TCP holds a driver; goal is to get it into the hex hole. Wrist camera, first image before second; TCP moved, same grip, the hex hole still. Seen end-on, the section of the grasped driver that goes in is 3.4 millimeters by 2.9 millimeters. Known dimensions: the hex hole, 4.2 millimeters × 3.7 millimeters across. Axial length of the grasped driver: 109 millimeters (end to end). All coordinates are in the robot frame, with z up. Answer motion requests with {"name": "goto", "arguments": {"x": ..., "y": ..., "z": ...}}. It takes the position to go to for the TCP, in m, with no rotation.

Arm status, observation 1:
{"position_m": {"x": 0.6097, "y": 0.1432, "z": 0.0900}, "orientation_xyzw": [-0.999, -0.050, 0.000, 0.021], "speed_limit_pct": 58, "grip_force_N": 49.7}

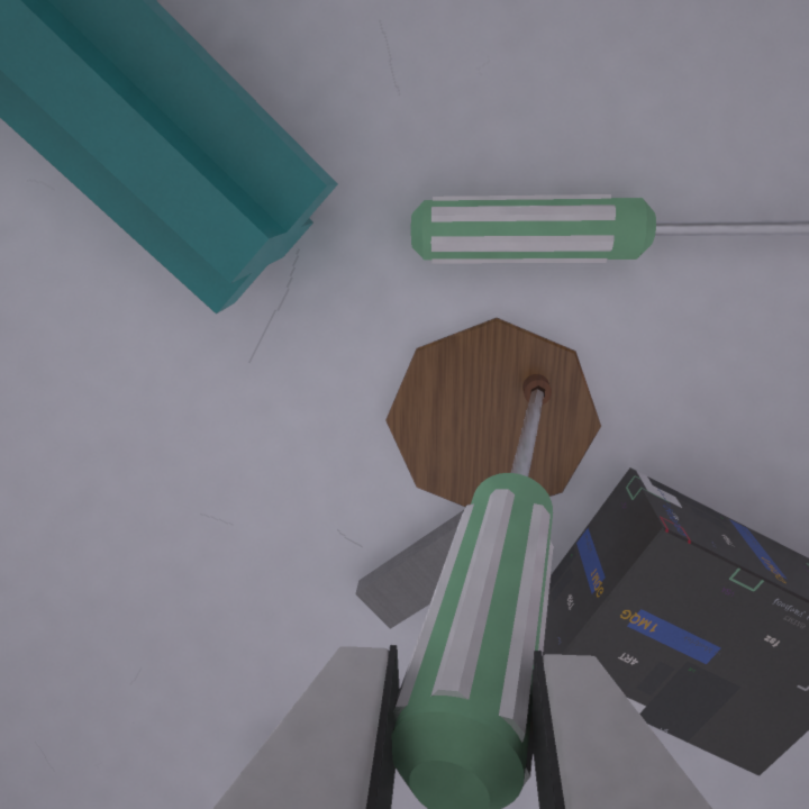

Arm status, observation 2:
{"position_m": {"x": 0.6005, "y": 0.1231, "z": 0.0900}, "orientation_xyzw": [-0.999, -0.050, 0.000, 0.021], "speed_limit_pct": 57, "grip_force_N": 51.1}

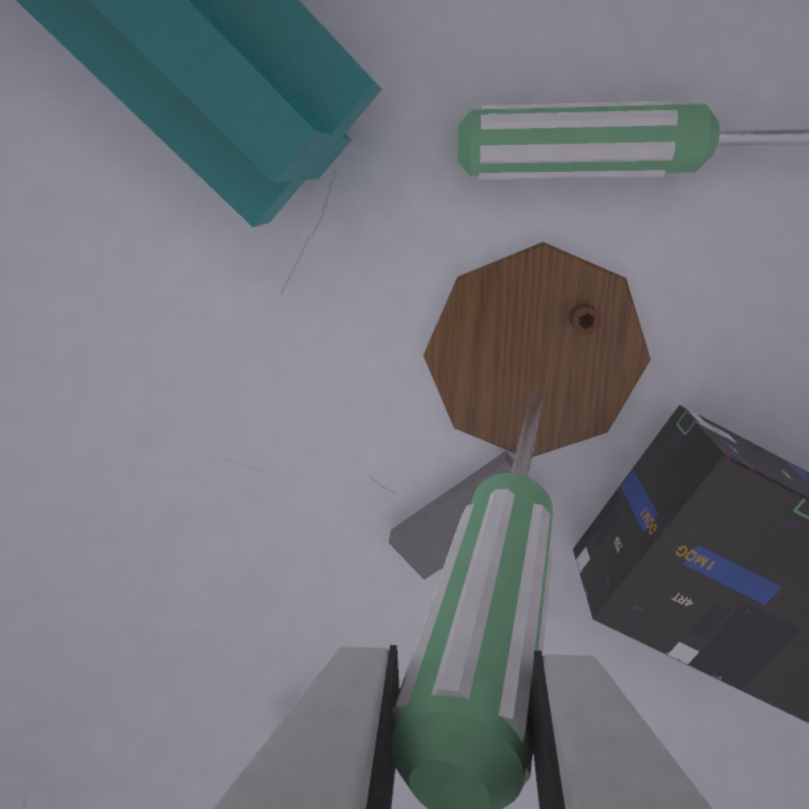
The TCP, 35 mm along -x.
{"name": "goto", "arguments": {"x": 0.5655, "y": 0.1231, "z": 0.0900}}
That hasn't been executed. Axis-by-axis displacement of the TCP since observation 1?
{"x": -0.0092, "y": -0.0201, "z": 0.0000}
